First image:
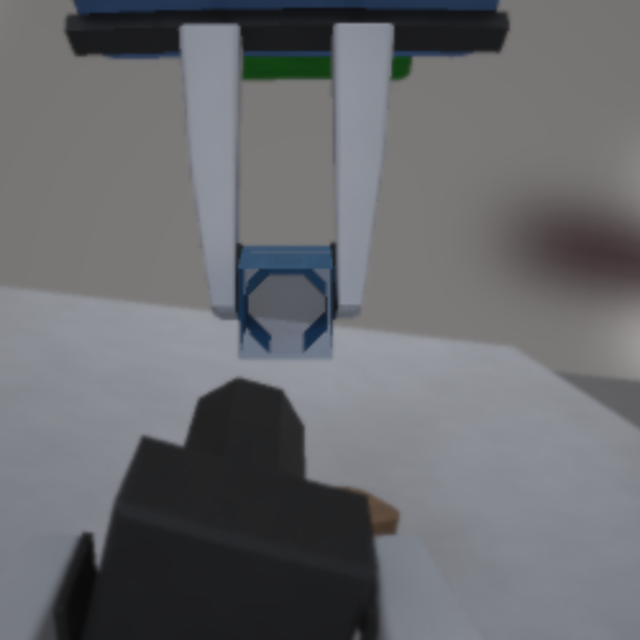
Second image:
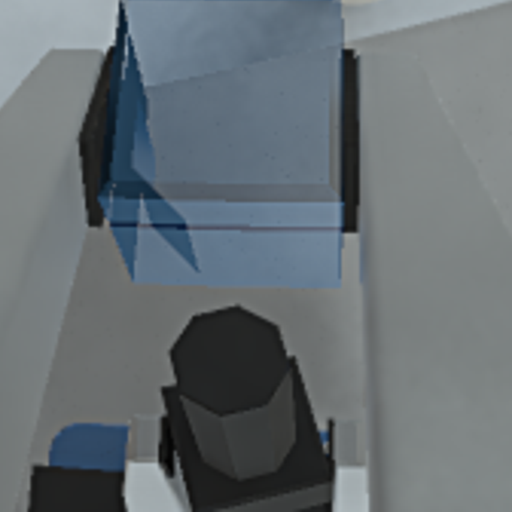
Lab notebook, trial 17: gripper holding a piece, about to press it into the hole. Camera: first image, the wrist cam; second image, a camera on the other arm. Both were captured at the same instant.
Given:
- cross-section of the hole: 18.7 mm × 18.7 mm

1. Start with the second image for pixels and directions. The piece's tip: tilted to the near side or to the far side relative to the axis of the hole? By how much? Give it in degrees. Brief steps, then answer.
Tip at (229, 359)
50 mm back along its center line: (246, 438)
If it were straight, that would be at (247, 425)
The difference has a component of 12.7 px to the near side
At about 4.86 px/mm, that's 12.7 / 4.86 = 2.6 mm
Its tail end leans asin(2.6 / 50) = 3° that way, so its tip points to the far side
=> Far side, 3 deg

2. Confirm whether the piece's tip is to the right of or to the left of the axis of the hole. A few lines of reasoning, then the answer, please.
Tip at (229, 359), hole at (239, 193)
Gap along the axis ≈ 67.2 mm
Pushed straight in, it lands at (186, 192)
Its miss has a component of 52.1 px left
Scale that way ≈ 9.26 px/mm
Offset = 52.1 / 9.26 = 5.6 mm
=> Left

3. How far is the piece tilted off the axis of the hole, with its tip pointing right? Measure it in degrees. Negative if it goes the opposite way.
1

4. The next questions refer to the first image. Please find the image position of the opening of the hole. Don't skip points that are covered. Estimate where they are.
(285, 314)

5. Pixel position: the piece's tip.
(246, 432)

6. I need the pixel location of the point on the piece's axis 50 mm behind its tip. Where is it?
(224, 577)

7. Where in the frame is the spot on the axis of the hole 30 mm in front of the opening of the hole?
(284, 358)

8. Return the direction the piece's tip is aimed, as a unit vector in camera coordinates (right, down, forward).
[-0.02, -0.22, 0.97]

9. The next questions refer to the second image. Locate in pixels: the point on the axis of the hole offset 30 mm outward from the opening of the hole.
(253, 283)

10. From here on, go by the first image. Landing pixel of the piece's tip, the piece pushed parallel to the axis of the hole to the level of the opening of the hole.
(260, 314)
